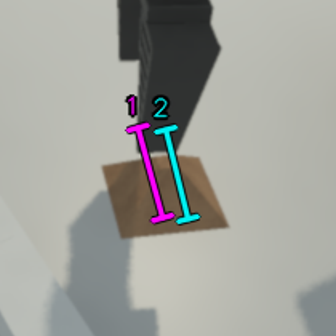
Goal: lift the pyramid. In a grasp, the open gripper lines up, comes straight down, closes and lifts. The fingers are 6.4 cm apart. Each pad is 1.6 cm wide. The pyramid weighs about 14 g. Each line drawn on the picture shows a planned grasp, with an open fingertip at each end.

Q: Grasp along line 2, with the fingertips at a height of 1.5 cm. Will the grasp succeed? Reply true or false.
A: false
